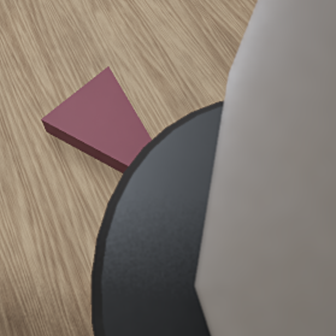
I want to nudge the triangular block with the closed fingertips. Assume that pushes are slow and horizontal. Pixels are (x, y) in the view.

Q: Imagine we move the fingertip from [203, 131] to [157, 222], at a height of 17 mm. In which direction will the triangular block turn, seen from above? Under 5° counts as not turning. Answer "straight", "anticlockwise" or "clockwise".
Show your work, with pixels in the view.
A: In the view, it goes mostly down.
The center of mass is at [109, 129].
The push's line passes right of the center of mass.
Pushing down, right of the center of mass, turns it clockwise.
Answer: clockwise
